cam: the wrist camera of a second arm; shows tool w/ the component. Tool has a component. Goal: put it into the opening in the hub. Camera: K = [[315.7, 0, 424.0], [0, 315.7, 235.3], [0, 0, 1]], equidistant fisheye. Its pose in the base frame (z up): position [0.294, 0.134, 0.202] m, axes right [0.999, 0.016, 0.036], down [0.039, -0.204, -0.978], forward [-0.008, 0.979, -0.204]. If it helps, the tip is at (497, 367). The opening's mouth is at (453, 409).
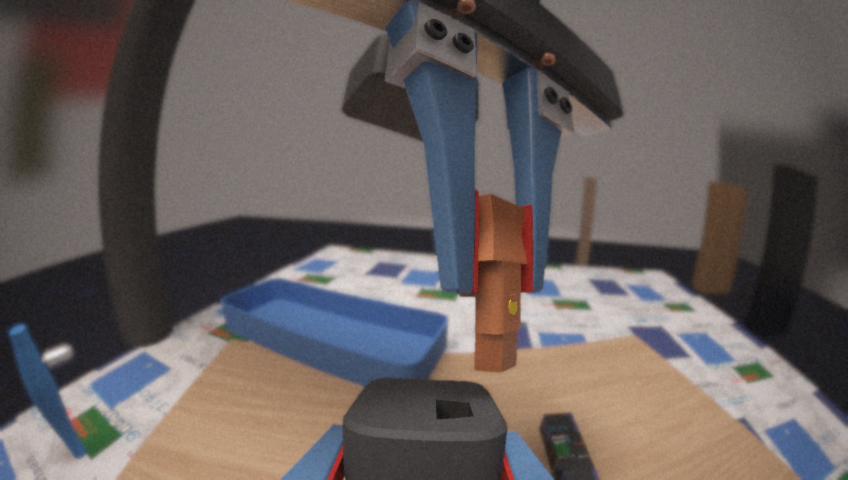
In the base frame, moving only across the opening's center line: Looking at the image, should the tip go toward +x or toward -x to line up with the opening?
-x

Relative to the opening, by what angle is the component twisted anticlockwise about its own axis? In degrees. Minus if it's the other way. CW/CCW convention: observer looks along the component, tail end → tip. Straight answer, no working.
-41.8

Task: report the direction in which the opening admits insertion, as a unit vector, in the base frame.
[0.00, -0.36, -0.93]

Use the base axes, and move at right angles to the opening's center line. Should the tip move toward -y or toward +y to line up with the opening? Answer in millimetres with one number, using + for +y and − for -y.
-7.0

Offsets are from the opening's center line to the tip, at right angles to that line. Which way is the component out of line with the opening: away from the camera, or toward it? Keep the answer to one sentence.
It is out of line away from the camera.

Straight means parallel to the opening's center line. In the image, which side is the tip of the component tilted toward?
Right

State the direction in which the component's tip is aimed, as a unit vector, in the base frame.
[0.03, -0.36, -0.93]

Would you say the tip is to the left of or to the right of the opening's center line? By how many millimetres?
9.5 mm right

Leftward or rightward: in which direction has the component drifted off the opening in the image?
Rightward
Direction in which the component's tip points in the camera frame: [-0.01, 0.99, -0.16]
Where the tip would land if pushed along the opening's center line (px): (495, 397)
